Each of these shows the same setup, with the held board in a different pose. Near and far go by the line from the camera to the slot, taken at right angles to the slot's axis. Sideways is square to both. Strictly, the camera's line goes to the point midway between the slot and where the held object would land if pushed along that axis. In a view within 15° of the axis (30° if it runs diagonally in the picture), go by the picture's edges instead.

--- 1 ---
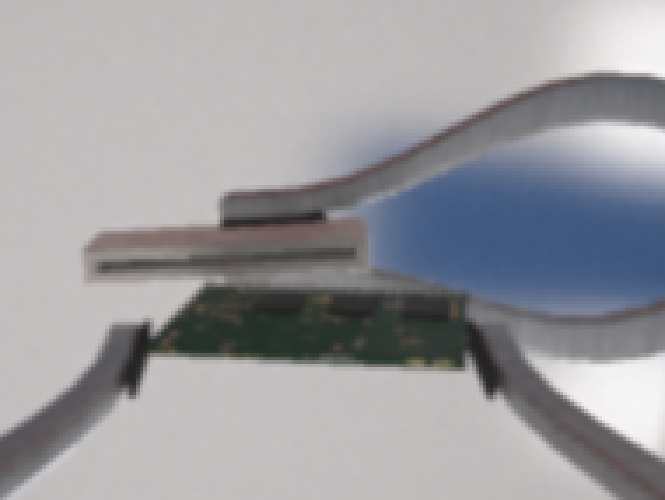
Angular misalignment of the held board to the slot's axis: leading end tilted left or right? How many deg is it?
right, 9°

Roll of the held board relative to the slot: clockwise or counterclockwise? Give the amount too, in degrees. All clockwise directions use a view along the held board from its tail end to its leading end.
clockwise, 3°

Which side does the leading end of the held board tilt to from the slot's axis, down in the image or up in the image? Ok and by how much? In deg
up, 1°

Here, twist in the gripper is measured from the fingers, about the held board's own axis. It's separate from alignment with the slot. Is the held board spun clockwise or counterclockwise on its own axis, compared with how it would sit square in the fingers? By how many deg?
0°
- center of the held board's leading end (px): x=335, y=290

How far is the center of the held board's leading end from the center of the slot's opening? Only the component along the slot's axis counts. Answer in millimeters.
Can't tell exactly from nearly end-on: about 0 to 8 mm. A look from the side would settle it.

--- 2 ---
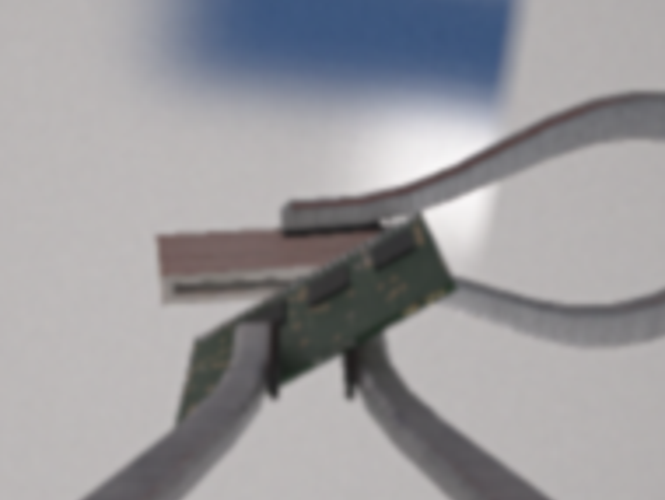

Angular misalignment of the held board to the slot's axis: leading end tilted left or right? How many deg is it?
right, 6°

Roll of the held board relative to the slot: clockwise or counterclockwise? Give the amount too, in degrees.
counterclockwise, 31°

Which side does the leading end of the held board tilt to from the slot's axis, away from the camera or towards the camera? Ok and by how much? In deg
away, 9°

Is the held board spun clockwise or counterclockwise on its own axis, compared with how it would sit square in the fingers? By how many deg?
counterclockwise, 31°
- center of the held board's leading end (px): x=307, y=278
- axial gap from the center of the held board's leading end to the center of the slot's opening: 9 mm

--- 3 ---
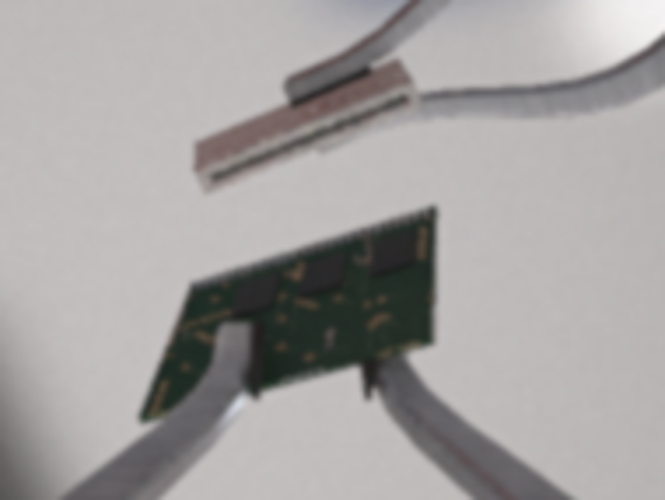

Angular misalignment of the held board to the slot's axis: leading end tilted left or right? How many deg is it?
right, 12°

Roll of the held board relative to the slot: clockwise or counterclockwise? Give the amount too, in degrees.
counterclockwise, 1°

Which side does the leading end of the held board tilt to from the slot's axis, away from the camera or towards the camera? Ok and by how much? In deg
towards, 2°

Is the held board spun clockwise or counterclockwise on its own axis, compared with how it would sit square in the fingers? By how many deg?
counterclockwise, 23°
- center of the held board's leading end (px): x=310, y=247

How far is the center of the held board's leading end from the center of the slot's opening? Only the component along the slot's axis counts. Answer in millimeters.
Can't tell exactly at this size: about 37 to 66 mm. A closer look would settle it.

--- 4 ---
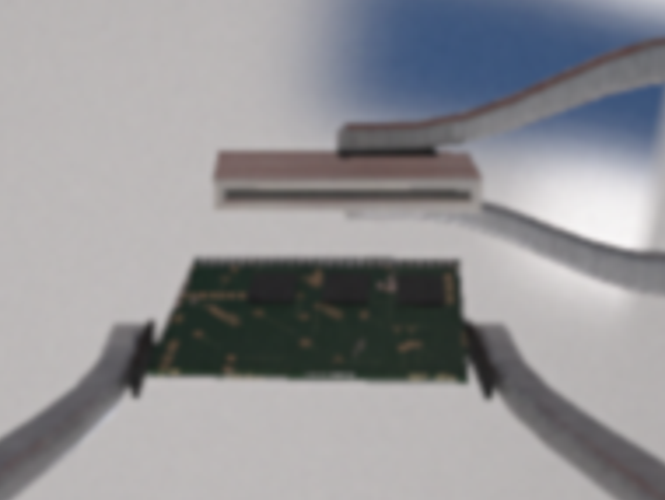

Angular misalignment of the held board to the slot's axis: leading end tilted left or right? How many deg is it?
right, 6°

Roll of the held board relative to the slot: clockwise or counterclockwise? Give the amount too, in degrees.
counterclockwise, 2°

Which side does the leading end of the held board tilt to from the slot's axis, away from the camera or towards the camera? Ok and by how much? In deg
towards, 2°

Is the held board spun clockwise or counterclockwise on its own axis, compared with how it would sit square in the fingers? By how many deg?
counterclockwise, 2°
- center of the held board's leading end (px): x=326, y=260
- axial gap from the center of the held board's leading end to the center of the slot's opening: 24 mm
